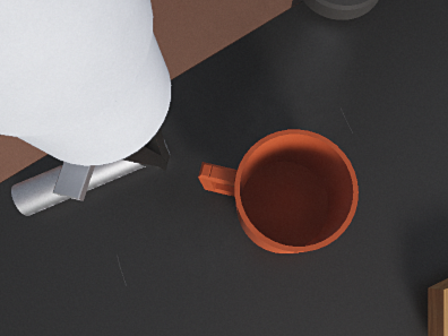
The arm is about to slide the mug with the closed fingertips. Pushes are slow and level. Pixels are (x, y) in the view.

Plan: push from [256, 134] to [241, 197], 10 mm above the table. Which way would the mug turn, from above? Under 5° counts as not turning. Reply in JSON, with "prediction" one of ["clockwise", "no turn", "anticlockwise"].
{"prediction": "anticlockwise"}
